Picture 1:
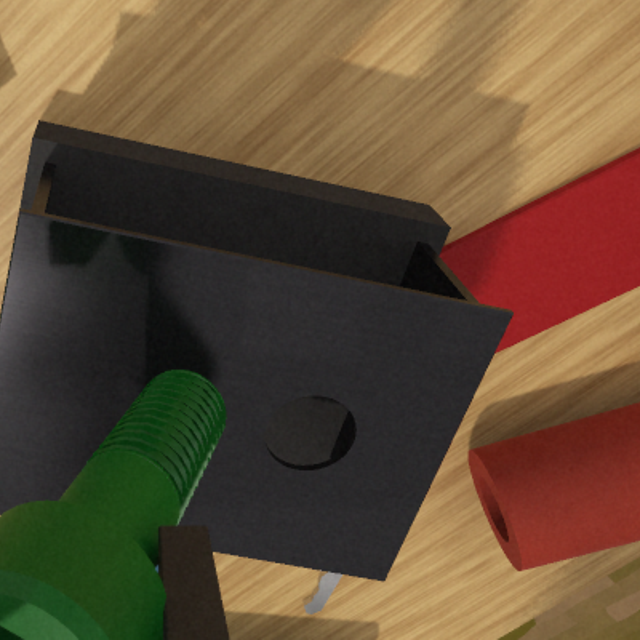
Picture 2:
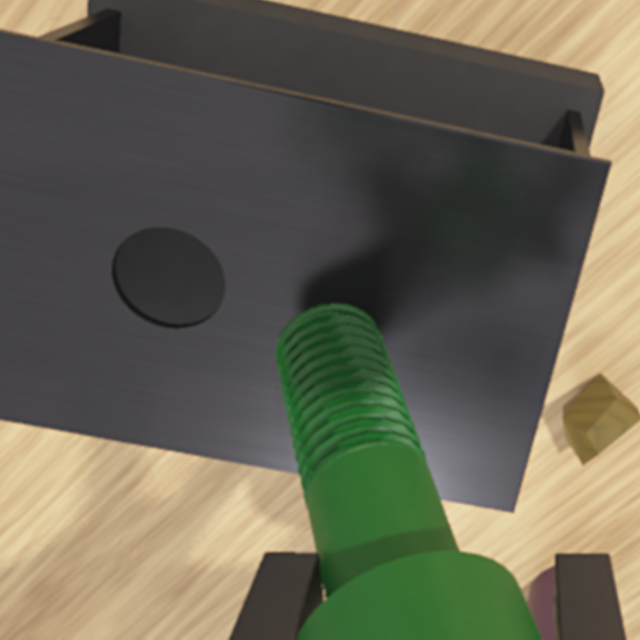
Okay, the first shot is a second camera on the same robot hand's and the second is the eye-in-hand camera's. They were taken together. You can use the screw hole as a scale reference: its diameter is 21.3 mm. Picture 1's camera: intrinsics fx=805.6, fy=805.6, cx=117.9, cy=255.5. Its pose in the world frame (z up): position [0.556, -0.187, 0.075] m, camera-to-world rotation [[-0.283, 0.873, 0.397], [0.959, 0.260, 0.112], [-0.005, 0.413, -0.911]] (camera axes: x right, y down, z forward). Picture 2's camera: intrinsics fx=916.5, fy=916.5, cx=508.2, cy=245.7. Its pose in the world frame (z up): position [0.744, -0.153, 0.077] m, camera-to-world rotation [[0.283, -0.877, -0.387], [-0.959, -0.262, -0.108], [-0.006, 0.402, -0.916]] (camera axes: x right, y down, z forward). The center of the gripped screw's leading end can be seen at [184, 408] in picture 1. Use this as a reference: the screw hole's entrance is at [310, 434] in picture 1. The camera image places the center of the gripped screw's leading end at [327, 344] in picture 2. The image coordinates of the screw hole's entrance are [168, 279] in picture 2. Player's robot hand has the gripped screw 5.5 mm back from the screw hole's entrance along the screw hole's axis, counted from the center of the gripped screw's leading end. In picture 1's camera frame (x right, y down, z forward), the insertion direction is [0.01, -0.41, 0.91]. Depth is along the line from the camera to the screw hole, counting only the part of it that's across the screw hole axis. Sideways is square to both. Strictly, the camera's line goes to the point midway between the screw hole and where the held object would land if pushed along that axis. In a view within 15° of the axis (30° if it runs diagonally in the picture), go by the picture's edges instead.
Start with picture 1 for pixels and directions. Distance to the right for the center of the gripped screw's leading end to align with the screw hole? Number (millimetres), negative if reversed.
+26.4
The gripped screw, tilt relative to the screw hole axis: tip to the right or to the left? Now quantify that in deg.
17° right
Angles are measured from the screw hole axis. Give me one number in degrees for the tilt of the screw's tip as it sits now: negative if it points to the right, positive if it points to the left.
-17°
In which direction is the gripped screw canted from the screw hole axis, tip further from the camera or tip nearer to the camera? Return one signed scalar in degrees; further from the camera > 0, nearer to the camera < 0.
+13
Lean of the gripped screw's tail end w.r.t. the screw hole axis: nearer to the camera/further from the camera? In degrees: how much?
13° nearer
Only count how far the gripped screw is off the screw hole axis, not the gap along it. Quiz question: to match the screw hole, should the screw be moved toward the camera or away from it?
Away from it
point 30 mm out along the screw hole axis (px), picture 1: [342, 526]
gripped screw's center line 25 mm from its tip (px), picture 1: [149, 464]
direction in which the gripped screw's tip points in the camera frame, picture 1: [0.34, -0.25, 0.91]
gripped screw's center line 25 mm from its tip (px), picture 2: [353, 433]
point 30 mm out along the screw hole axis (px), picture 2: [103, 361]
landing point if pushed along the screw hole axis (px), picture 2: [333, 330]
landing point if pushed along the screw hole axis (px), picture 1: [182, 394]
